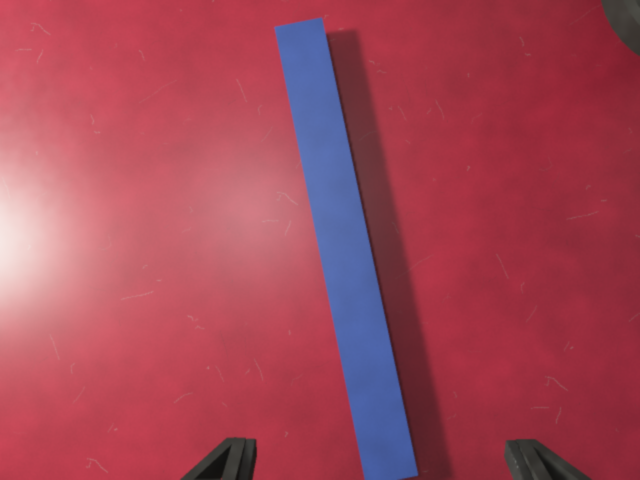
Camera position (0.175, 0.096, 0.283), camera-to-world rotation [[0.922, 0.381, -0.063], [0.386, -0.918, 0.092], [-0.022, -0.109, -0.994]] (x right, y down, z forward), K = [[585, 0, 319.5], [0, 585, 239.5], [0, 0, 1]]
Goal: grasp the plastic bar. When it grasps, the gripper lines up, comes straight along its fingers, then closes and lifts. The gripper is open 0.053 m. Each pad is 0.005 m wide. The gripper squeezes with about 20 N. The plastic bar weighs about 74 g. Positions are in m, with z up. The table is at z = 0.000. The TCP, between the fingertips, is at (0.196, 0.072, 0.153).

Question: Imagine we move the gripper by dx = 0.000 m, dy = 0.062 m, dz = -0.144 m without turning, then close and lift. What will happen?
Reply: A finger hits the plastic bar on the way in.

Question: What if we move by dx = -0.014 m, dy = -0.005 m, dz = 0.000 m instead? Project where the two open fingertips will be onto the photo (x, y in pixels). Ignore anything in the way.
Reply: (190, 443) and (436, 444)

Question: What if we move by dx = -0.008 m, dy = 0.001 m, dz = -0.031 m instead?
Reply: (247, 402) and (445, 403)

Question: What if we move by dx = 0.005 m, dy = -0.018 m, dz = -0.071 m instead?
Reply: (277, 452) and (436, 453)

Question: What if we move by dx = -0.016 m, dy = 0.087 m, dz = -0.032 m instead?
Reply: (342, 106) and (529, 105)

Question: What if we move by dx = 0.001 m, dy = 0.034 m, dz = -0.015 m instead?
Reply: (322, 299) and (539, 299)
